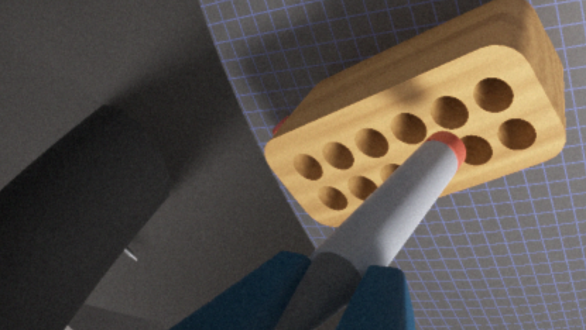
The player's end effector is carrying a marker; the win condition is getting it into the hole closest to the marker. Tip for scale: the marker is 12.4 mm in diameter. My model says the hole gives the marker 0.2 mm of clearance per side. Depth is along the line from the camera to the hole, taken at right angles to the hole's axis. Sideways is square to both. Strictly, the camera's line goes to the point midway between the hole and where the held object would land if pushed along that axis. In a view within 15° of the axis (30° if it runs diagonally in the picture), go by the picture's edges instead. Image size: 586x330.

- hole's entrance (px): (449, 113)
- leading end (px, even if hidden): (446, 149)
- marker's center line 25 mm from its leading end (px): (415, 185)
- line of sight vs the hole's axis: 34°
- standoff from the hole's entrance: 18.0 mm
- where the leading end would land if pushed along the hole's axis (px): (457, 117)
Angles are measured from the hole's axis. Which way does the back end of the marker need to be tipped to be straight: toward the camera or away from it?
The back end needs to be tipped away from the camera.
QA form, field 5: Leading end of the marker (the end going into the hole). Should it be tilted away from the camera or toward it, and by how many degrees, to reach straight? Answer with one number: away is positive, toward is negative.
-10°
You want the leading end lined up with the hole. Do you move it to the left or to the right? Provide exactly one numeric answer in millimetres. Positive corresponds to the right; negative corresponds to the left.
-2.8
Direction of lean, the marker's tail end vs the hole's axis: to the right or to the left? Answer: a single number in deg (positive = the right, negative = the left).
-11
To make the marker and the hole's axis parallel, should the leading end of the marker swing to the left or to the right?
left
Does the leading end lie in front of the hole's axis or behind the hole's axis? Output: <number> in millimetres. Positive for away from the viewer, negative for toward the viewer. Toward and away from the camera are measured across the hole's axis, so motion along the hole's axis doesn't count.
0.5
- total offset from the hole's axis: 2.8 mm
